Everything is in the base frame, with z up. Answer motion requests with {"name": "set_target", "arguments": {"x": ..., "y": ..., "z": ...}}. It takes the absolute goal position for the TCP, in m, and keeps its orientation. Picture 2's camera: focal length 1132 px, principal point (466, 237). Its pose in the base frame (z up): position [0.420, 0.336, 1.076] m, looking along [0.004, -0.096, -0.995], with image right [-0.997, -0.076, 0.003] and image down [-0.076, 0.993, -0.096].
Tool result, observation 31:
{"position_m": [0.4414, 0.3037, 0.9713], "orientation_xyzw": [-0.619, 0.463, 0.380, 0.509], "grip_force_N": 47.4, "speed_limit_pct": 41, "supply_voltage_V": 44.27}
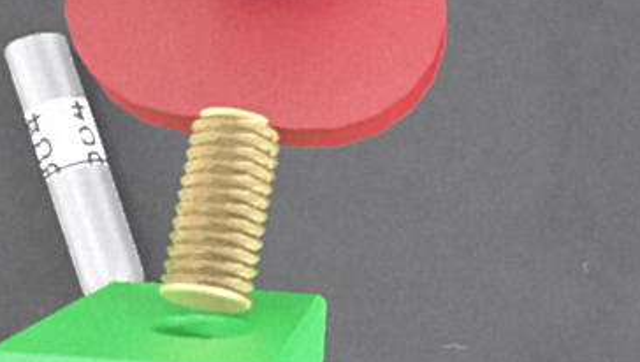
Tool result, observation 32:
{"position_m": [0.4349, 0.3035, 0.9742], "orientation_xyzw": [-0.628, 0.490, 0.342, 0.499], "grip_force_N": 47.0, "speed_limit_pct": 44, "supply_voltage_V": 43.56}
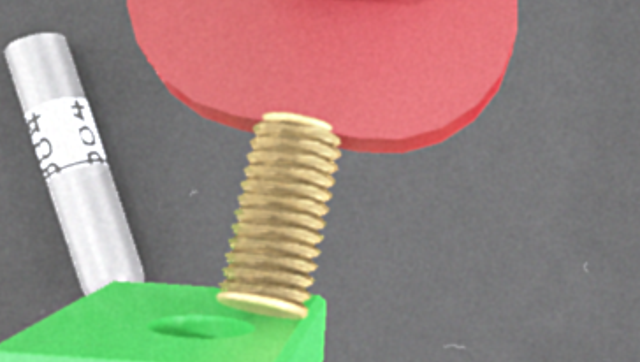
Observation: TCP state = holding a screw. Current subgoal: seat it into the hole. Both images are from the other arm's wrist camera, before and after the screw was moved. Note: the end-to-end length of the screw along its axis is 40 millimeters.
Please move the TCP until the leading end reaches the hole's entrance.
{"name": "set_target", "arguments": {"x": 0.4394, "y": 0.3054, "z": 0.9760}}
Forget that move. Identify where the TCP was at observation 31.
[0.4414, 0.3037, 0.9713]
